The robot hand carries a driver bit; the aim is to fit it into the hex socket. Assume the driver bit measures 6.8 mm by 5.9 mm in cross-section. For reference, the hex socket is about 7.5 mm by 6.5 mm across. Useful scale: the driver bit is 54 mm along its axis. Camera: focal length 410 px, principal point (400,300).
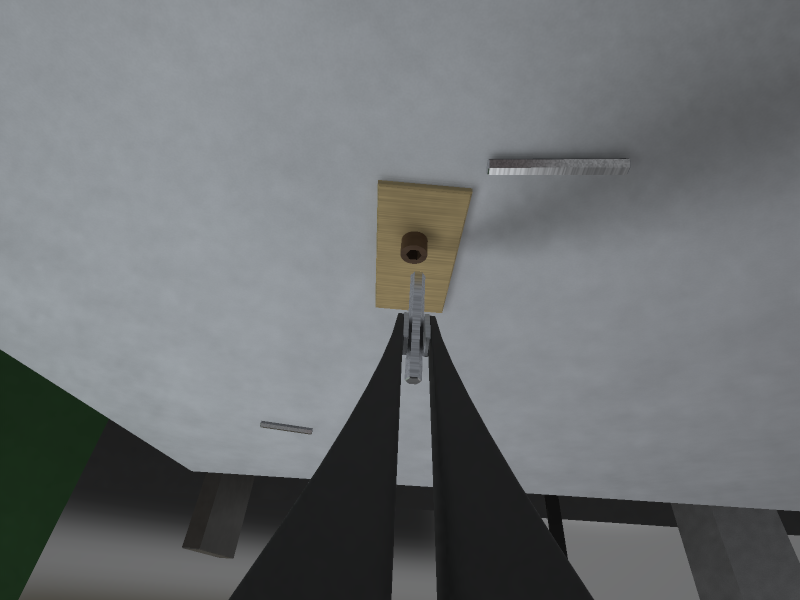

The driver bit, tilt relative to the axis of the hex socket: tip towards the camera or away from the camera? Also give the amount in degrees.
0 degrees
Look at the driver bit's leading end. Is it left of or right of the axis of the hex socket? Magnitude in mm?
2.5 mm right
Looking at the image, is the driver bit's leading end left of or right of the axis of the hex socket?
right
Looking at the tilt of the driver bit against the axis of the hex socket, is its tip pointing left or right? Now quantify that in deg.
0 degrees
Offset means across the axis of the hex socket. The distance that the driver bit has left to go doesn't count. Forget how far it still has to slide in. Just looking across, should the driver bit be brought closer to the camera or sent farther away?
closer
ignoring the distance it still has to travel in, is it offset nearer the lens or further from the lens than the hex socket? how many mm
further from the lens, 3.9 mm
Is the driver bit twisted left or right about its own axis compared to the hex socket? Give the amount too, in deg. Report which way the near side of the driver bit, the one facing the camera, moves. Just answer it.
0 degrees
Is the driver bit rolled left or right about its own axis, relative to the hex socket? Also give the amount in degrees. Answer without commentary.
0 degrees
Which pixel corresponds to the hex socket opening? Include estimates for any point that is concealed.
(413,254)
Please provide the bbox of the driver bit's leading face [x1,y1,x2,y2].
[412, 271, 424, 278]
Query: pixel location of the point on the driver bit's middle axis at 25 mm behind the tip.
(416,319)
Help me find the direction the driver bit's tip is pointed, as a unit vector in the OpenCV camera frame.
[0.06, -0.80, 0.60]
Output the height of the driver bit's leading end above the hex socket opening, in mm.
9.0
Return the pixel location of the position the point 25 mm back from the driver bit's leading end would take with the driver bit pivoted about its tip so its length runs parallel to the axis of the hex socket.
(415,319)
